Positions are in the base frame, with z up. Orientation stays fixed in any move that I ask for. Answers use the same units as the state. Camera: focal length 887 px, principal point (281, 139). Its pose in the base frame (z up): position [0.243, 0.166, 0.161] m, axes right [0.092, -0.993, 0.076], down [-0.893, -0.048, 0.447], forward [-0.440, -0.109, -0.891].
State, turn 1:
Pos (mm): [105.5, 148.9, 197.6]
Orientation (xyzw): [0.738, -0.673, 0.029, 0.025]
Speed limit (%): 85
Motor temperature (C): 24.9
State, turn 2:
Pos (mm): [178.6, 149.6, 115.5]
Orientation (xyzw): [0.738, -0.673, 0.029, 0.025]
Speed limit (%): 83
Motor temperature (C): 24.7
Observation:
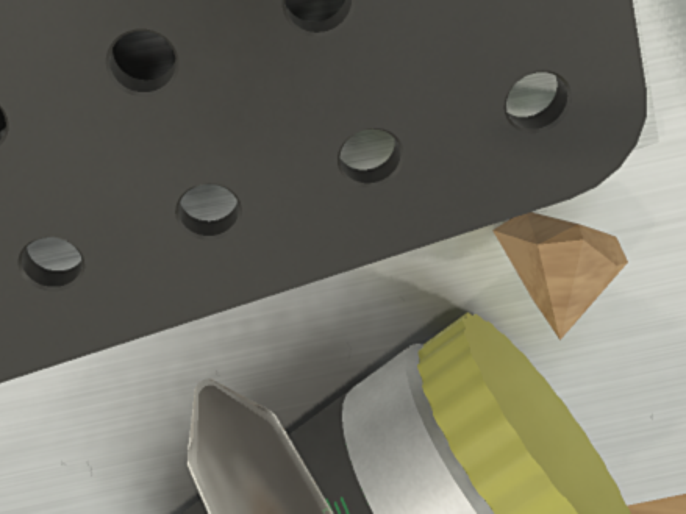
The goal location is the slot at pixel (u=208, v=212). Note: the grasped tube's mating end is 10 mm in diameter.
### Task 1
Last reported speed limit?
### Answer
83%

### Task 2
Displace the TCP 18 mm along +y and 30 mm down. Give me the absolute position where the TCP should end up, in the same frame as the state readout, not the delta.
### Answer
[178.6, 167.6, 85.5]

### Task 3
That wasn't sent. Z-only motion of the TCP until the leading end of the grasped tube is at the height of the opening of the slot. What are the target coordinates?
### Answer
[178.6, 149.6, 54.5]
